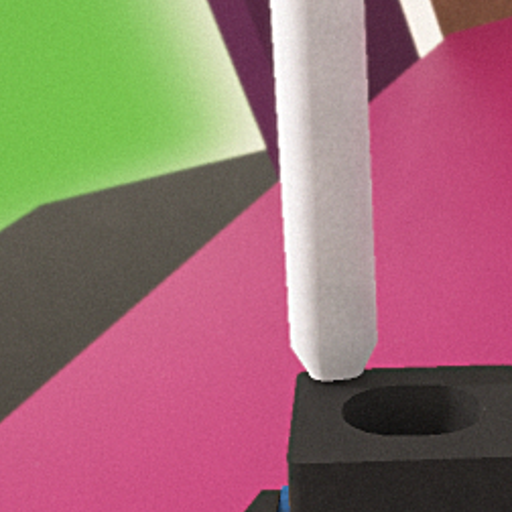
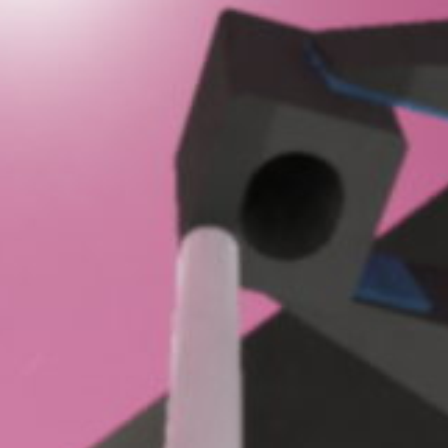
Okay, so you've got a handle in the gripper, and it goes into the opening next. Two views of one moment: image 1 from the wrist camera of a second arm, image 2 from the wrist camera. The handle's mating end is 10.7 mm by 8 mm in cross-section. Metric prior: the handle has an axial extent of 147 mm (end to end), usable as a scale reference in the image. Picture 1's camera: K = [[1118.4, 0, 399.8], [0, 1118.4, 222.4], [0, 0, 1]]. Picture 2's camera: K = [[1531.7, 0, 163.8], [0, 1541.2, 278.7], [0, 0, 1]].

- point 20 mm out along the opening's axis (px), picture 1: [410, 244]
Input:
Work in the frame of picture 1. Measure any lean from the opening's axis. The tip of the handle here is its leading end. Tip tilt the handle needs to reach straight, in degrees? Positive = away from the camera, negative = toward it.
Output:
+3°
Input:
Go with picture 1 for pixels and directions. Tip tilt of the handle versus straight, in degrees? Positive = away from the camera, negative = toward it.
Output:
-3°
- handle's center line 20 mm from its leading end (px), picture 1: [328, 216]
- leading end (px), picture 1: [336, 373]
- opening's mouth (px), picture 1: [412, 409]
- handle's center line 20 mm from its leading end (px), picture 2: [206, 318]
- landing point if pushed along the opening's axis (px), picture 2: [207, 247]
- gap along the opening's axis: 1 mm
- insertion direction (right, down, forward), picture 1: [0.02, 0.96, 0.26]
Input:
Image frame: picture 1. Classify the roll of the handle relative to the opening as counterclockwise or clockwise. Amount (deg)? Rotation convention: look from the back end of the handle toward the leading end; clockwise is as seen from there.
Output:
8° counterclockwise
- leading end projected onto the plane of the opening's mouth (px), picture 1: [336, 379]
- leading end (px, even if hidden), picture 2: [207, 249]
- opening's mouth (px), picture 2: [291, 207]
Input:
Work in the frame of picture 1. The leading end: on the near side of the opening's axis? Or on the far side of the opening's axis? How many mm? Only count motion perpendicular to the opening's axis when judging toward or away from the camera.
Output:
9 mm to the far side
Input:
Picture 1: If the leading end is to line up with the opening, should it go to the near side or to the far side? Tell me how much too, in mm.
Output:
9 mm to the near side
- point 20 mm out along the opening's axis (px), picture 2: [305, 272]
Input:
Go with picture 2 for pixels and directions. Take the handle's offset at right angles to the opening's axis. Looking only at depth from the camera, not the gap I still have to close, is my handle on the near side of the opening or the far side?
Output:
It's on the far side.
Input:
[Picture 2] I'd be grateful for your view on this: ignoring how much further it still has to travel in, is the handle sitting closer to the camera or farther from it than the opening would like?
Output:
farther
